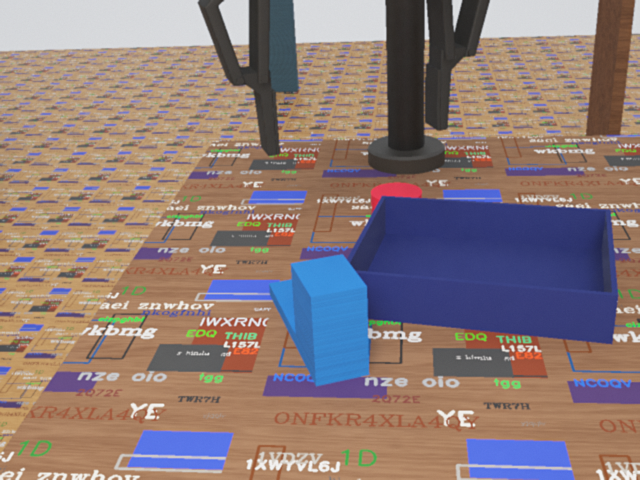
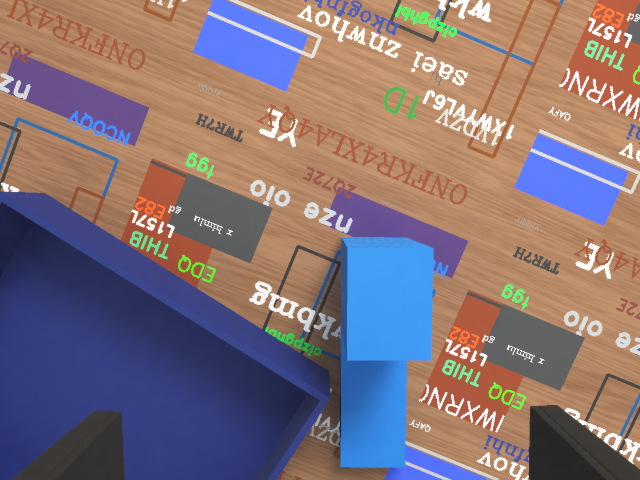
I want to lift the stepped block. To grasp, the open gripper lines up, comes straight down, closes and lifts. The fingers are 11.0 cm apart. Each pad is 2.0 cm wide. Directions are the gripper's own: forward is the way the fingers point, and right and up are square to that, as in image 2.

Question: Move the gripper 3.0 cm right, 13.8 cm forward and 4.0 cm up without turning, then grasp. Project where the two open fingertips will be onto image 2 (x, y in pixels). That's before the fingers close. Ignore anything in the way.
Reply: [279, 249] and [475, 246]

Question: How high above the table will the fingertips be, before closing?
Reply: 2.0 cm

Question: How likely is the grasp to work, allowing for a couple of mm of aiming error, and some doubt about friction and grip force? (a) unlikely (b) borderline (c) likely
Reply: c

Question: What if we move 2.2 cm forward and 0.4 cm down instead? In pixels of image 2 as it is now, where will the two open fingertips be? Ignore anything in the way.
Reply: [153, 423] and [497, 419]

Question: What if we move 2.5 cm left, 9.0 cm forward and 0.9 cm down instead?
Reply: [152, 366] and [388, 363]

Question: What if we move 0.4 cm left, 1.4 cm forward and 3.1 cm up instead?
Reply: [125, 321] and [497, 316]

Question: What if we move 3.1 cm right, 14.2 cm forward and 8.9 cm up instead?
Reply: [278, 163] and [475, 160]
